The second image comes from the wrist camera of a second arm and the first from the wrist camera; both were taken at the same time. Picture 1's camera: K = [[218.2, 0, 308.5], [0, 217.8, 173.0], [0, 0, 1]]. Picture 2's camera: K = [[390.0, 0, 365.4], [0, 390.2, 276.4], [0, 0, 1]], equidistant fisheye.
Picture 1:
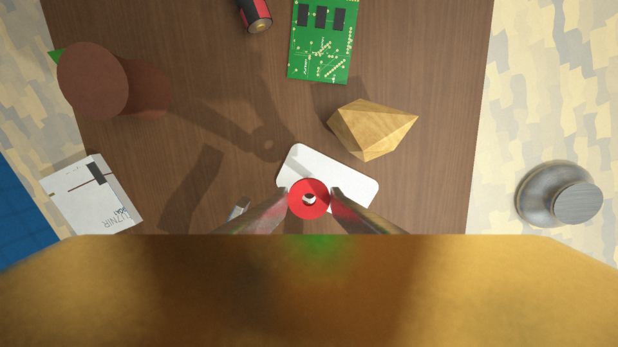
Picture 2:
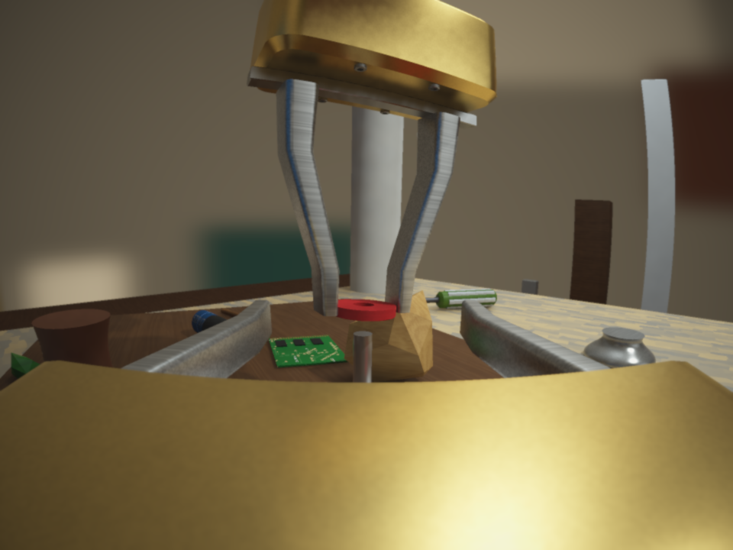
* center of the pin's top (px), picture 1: (309, 193)
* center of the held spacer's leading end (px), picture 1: (308, 197)
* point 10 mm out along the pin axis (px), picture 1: (308, 198)
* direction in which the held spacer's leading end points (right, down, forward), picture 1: [0.00, -0.23, 0.97]
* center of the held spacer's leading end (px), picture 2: (363, 314)
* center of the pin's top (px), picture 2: (362, 333)
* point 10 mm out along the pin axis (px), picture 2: (363, 311)
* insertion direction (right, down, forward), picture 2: [-0.02, 0.99, 0.13]
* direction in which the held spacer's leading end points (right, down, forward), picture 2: [-0.05, 0.99, 0.10]
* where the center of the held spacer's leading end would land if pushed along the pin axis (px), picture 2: (362, 333)
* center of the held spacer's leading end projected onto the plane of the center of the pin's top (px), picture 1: (309, 193)
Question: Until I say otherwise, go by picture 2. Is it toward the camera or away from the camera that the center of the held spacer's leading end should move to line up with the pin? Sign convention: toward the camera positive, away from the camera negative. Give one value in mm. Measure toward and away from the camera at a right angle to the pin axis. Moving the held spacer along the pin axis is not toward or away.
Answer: 0.0
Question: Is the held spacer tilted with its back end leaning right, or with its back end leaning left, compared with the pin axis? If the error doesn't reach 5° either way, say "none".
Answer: none
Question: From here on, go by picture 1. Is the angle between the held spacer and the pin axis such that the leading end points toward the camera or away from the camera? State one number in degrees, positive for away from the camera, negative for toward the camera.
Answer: 1.0
